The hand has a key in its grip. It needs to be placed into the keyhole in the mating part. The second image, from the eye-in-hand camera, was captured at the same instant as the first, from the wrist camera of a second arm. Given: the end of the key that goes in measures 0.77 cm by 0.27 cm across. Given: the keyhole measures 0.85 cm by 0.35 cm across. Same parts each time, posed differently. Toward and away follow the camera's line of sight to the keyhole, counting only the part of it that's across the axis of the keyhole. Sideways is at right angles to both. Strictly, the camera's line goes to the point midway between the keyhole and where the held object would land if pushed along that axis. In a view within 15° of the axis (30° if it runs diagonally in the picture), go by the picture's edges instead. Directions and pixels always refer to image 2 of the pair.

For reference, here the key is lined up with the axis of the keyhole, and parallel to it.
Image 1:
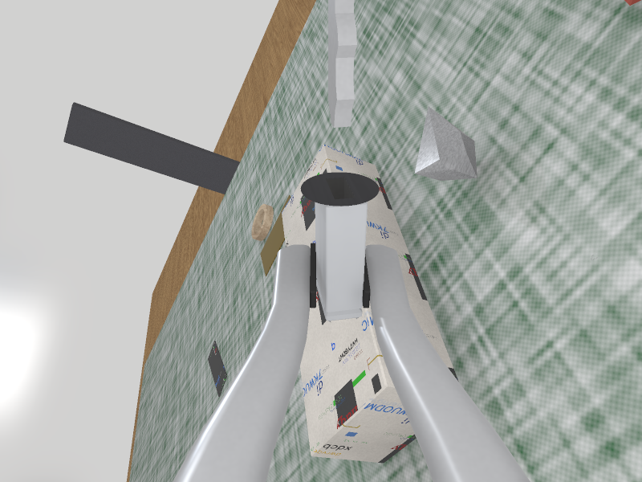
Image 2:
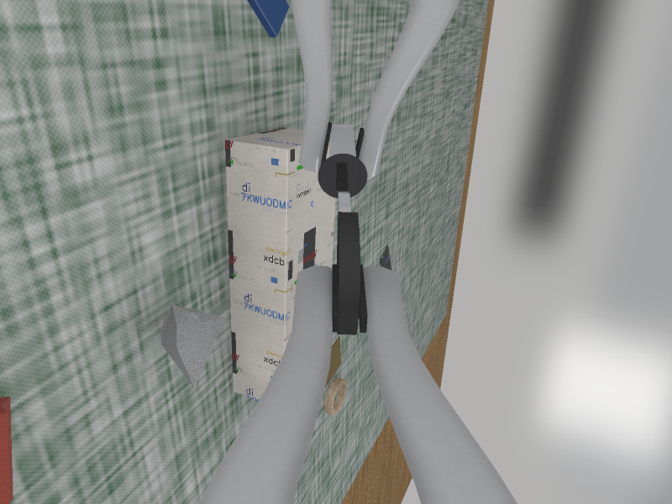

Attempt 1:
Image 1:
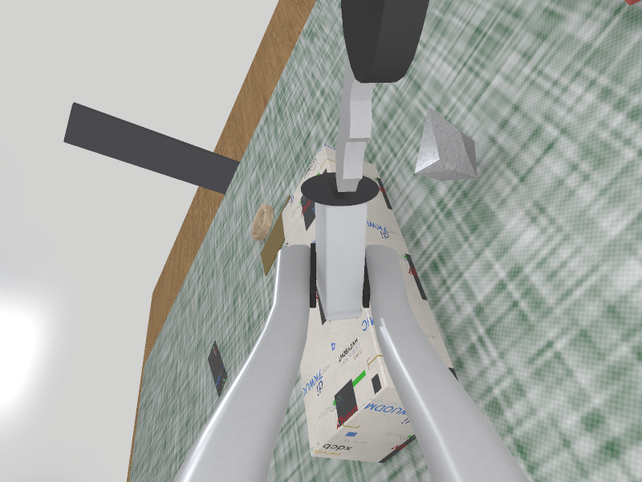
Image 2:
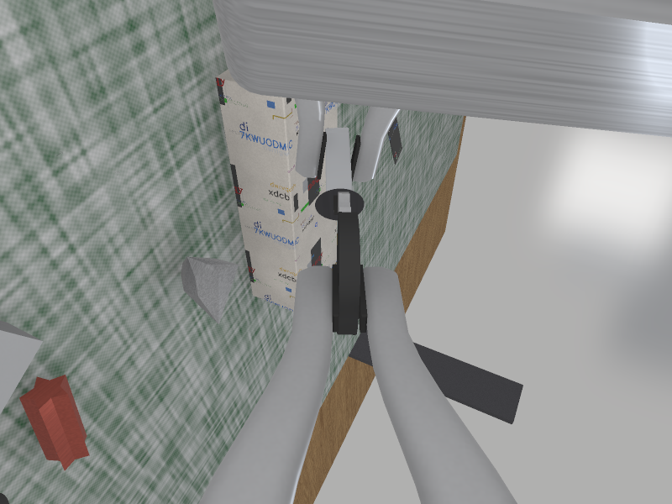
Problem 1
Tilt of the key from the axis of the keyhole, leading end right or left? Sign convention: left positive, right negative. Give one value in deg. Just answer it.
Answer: 0.0
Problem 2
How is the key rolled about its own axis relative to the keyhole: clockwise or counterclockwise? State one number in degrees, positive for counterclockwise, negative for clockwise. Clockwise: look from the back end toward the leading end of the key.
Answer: -3.1
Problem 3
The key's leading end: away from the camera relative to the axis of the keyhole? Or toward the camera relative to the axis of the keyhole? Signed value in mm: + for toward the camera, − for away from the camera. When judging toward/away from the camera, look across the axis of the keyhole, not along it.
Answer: 9
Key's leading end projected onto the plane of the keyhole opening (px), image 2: (342, 182)

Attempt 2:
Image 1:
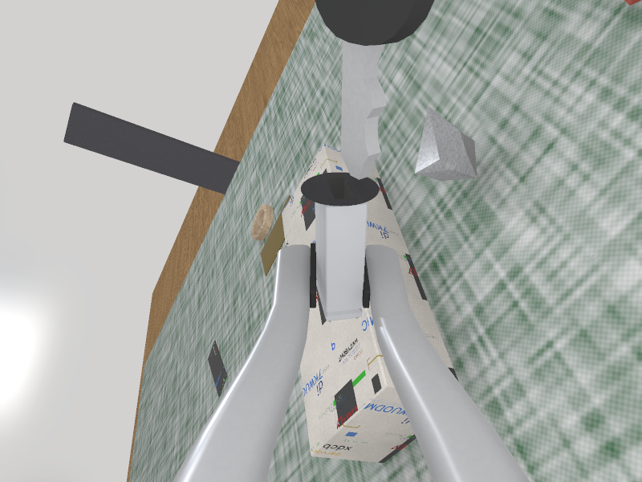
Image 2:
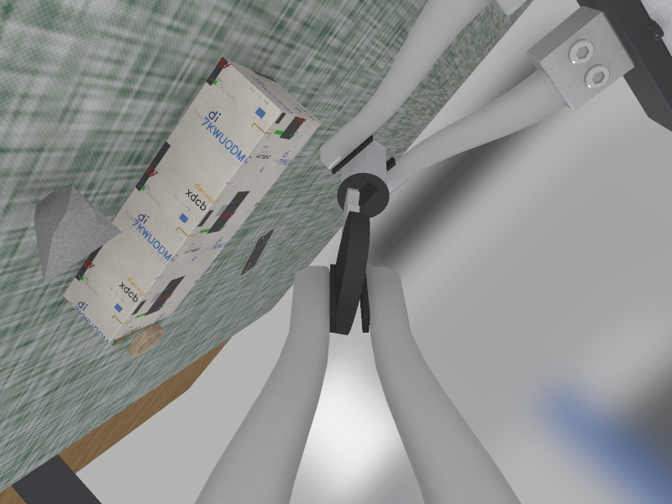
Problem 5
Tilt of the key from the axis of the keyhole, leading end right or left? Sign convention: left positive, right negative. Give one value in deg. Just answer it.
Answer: 0.0
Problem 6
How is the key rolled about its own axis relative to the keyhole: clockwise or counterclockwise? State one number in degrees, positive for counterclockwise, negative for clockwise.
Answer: 26.6
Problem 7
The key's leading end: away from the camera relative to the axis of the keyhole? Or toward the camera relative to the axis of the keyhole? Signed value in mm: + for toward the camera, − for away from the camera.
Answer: 2
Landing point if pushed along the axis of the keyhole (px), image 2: (352, 188)

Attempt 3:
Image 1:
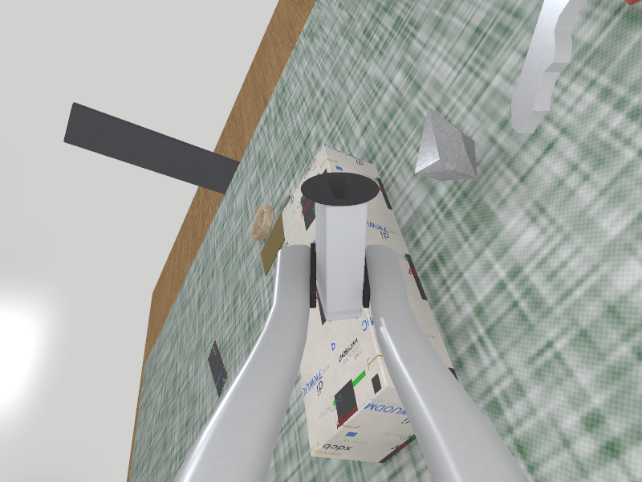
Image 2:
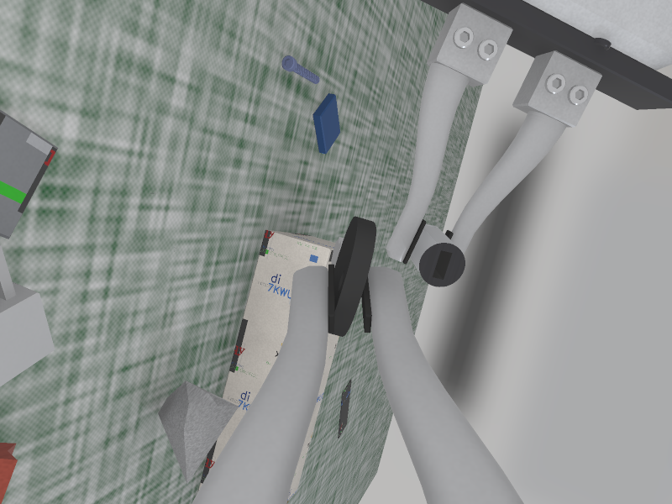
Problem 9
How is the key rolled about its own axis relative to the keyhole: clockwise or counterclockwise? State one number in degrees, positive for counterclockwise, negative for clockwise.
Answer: -2.7
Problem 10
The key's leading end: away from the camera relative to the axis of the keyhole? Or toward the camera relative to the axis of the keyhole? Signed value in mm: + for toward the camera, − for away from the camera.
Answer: 23
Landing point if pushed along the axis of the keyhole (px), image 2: (337, 237)
